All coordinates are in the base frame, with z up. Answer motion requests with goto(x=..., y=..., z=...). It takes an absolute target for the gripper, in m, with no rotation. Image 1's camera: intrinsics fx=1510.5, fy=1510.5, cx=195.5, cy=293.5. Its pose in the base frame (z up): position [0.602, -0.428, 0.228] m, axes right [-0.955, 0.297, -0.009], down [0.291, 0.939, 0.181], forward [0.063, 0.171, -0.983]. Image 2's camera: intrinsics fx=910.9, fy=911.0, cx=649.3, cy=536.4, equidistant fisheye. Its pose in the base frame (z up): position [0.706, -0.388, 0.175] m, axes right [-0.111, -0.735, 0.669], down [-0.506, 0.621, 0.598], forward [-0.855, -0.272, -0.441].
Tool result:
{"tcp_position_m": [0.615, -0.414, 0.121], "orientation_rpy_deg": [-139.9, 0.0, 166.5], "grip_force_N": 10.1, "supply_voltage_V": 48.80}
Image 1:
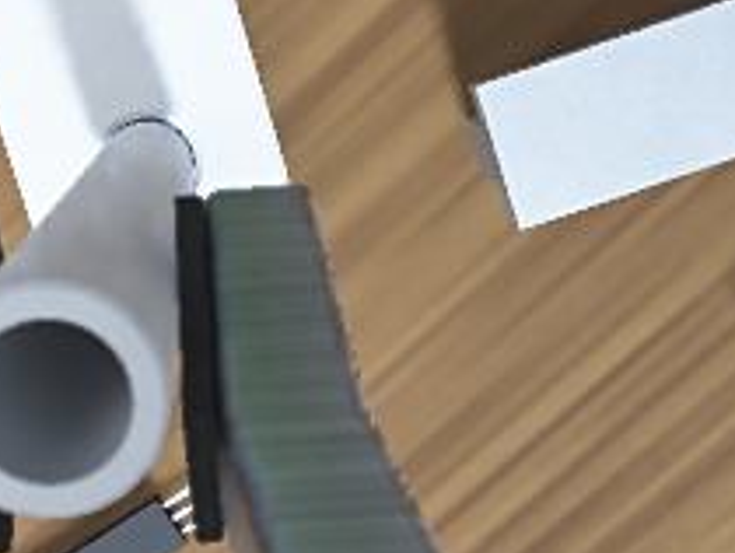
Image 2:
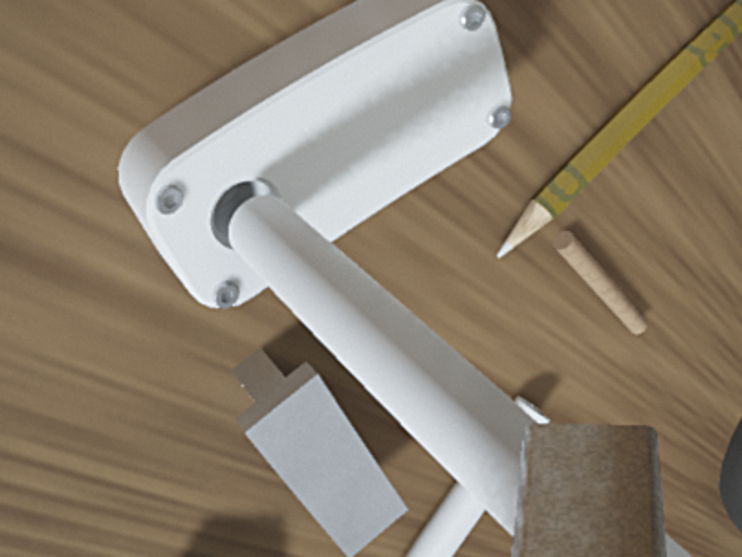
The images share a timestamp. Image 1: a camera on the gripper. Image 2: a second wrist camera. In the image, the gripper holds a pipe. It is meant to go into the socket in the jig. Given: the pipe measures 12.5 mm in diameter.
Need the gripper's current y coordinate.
-0.414 m
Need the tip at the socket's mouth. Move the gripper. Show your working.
Now at [0.615, -0.414, 0.121]
Move by [0.000, 0.000, -0.007]
x: 0.615 + 0.000 = 0.615
y: -0.414 + 0.000 = -0.414
z: 0.121 - 0.007 = 0.114
Final answer: goto(x=0.615, y=-0.414, z=0.114)
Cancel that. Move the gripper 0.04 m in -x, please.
goto(x=0.575, y=-0.414, z=0.121)
